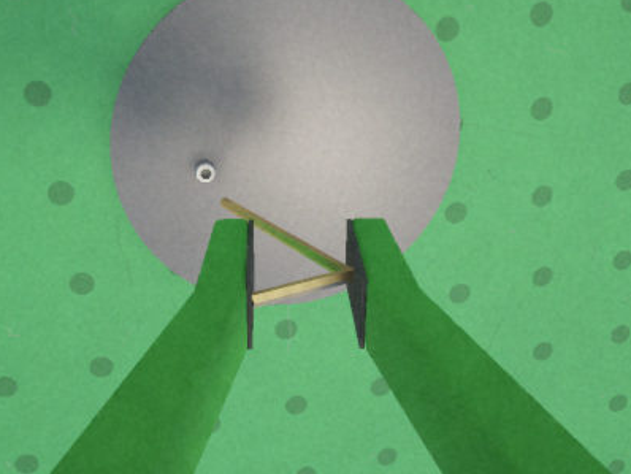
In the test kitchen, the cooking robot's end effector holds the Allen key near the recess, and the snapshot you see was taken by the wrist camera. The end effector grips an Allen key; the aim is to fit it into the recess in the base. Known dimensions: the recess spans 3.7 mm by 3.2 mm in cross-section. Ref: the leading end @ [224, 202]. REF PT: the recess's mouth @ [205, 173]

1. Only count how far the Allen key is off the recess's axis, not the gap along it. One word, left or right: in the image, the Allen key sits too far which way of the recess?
right
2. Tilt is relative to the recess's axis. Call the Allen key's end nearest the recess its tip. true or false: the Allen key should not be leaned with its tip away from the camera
true
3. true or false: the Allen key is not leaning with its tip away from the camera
false
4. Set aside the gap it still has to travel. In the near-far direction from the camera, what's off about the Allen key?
It's too far from the camera.
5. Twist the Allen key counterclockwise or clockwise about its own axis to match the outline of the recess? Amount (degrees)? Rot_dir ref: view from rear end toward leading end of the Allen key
Can't tell exactly from this view: probably between 32 degrees clockwise and 7 degrees counterclockwise. I'd look again from closer, or from another side.
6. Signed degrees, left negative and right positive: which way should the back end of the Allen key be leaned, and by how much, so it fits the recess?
-19°
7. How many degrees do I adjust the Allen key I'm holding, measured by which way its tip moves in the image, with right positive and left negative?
19°
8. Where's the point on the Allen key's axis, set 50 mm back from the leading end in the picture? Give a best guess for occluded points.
[312, 253]
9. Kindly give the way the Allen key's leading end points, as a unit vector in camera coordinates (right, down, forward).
[-0.45, -0.14, 0.88]
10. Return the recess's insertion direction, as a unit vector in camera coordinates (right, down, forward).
[-0.16, -0.27, 0.95]
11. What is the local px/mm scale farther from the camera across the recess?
3.2
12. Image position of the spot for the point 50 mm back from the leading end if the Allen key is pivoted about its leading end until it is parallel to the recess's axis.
[248, 286]
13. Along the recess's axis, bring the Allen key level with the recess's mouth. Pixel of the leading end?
[222, 194]
